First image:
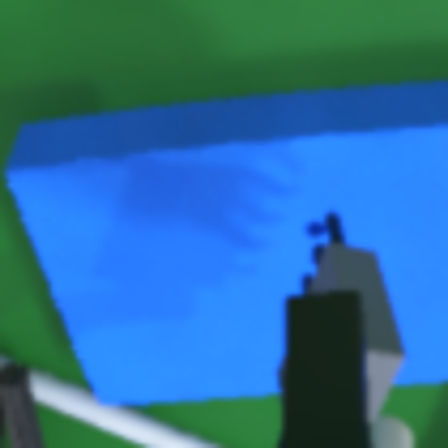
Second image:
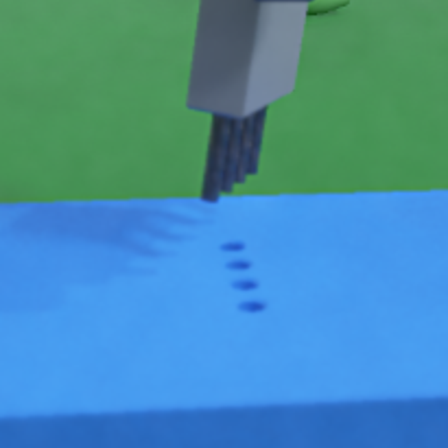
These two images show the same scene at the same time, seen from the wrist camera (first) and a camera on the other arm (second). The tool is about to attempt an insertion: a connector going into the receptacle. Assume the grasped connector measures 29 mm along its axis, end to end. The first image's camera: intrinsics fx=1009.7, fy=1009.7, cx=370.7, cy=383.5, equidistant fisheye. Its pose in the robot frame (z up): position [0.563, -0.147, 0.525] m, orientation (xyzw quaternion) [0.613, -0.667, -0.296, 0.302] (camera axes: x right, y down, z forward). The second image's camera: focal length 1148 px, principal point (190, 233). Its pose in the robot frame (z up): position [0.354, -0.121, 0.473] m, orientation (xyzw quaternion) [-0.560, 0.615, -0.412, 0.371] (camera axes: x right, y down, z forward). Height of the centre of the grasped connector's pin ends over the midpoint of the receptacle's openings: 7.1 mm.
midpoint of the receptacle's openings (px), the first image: (320, 270)
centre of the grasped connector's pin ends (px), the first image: (313, 264)
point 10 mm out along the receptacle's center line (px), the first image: (321, 321)
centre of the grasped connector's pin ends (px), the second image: (230, 185)
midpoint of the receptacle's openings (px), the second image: (240, 273)
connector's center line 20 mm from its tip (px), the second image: (257, 4)
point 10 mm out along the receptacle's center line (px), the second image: (242, 185)
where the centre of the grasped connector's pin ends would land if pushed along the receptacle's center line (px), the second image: (228, 244)
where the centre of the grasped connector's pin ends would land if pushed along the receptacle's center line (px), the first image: (313, 228)
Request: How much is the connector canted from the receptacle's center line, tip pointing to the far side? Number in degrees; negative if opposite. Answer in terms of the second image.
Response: -6
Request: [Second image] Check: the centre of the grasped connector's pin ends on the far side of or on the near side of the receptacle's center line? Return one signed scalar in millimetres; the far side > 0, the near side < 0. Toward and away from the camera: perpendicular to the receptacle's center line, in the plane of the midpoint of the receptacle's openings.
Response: +7.8
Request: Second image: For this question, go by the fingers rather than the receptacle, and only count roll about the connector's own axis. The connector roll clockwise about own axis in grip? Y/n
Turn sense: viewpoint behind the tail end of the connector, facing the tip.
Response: yes
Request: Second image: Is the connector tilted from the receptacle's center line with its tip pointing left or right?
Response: left
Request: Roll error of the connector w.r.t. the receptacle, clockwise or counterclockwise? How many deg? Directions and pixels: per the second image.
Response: clockwise, 25°
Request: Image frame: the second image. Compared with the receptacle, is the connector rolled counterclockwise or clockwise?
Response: clockwise
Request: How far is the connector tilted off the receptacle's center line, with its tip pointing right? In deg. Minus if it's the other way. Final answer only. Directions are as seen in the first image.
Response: -7
